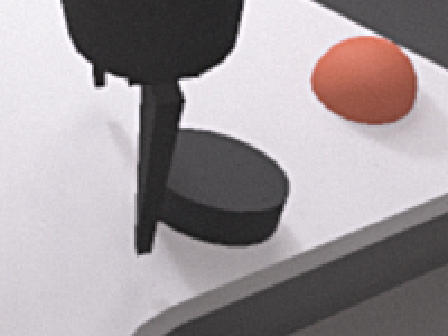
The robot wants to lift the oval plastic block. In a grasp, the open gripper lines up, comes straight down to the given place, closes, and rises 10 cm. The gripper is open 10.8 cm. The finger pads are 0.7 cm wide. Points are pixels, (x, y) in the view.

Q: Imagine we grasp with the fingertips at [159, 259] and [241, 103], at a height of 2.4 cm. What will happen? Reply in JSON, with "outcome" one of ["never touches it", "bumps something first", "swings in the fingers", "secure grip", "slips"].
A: {"outcome": "secure grip"}
